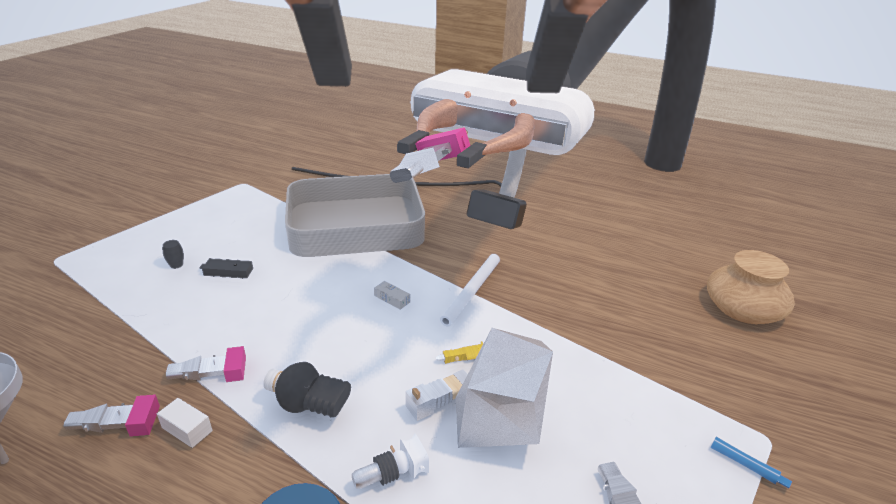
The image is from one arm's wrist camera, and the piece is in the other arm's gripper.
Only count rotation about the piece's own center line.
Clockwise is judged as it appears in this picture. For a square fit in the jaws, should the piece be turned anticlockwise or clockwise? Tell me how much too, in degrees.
Clockwise, 23.0 deg
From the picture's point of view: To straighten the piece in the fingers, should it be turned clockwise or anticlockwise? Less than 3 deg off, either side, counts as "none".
Clockwise
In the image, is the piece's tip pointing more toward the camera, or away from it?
Toward
